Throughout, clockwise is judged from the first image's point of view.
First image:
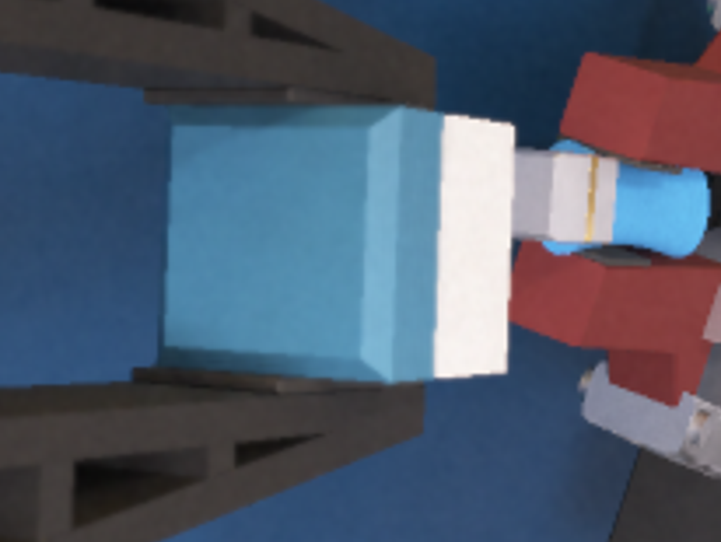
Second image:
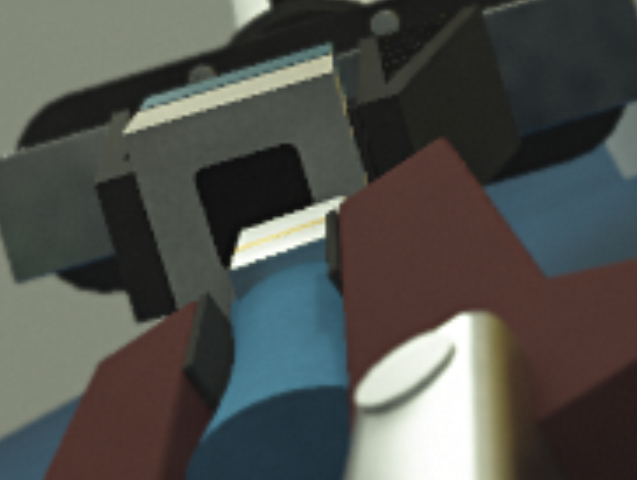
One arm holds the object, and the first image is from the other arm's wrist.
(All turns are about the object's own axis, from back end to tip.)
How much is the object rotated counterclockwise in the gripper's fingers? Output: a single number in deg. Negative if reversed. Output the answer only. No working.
14
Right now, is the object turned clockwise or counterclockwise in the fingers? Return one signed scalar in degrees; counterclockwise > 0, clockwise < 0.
14
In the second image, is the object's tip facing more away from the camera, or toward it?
Away
